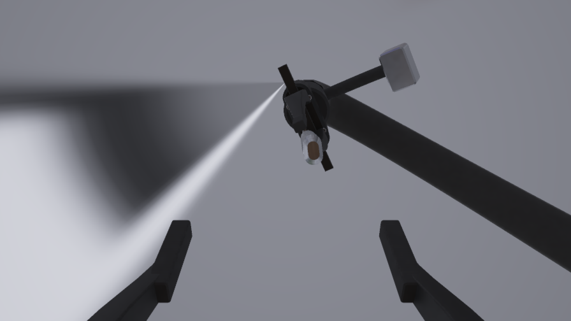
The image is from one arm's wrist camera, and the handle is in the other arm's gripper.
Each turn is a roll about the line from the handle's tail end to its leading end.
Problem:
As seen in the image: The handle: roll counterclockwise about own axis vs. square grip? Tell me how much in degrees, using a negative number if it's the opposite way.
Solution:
-18
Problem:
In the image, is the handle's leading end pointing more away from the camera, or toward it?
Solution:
toward
